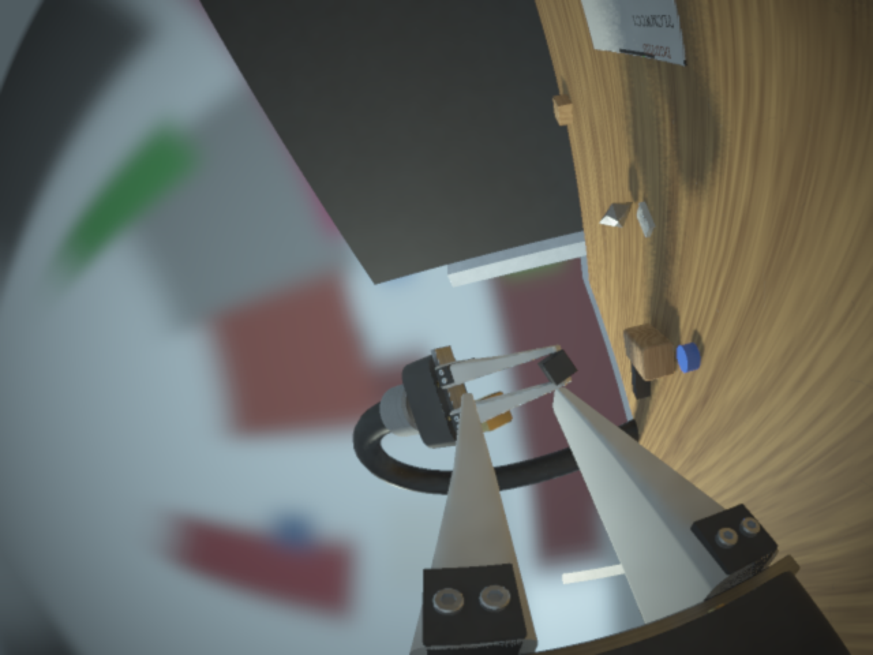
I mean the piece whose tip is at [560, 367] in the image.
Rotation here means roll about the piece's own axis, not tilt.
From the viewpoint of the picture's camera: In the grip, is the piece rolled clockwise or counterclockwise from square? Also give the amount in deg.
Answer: 15 degrees counterclockwise

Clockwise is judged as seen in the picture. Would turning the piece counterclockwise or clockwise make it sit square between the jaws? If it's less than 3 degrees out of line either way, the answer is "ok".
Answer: Clockwise

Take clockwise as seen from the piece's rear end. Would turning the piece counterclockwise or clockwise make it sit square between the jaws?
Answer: Counterclockwise

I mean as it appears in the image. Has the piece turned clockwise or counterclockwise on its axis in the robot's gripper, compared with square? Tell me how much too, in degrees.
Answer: 15 degrees counterclockwise

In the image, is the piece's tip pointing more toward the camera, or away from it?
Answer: Toward
